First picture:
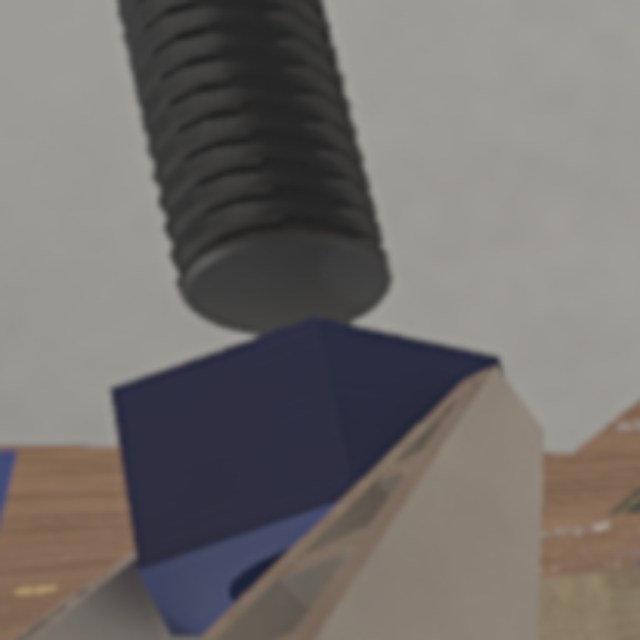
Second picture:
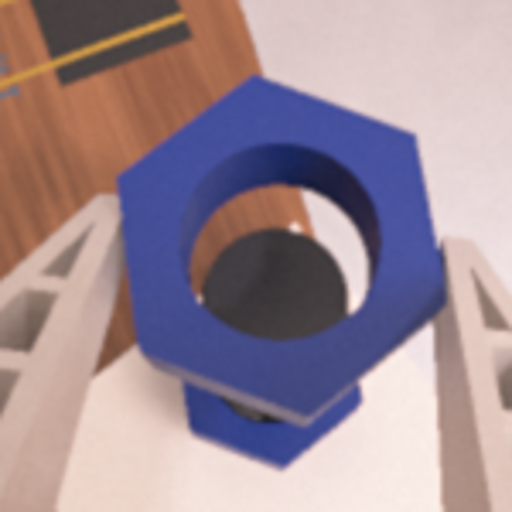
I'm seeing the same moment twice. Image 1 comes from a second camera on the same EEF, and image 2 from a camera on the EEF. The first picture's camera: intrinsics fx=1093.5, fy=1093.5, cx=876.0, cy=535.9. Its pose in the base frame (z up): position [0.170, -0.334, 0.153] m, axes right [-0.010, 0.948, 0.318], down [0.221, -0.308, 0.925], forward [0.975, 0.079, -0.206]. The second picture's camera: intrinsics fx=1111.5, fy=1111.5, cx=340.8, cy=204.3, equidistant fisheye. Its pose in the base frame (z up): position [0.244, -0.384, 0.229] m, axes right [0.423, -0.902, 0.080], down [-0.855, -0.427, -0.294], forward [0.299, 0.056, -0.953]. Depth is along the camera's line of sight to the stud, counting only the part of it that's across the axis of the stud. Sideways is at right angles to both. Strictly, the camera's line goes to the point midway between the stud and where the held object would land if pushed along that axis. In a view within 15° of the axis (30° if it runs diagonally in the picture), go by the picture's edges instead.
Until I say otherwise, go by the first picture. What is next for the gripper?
Swing the grasped nut's rear end 2.4 degrees away from the viewer, pivoting on its leading end. Then slide it straight on.
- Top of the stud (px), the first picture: [292, 292]
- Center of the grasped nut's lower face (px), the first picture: [321, 414]
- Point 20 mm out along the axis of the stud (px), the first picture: [334, 473]
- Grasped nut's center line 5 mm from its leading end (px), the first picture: [331, 460]
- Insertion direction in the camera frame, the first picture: [-0.32, -0.93, 0.21]
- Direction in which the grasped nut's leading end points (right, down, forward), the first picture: [-0.31, -0.92, 0.25]
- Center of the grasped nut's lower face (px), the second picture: [278, 271]
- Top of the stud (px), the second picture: [276, 297]
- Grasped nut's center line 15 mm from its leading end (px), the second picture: [280, 244]
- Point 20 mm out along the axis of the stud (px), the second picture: [280, 259]
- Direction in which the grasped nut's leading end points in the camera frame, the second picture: [-0.06, 0.25, 0.97]
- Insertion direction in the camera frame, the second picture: [-0.08, 0.29, 0.95]
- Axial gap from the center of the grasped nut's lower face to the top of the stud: 13.7 mm
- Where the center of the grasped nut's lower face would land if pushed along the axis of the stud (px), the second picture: [276, 296]
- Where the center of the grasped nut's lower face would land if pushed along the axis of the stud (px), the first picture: [292, 292]
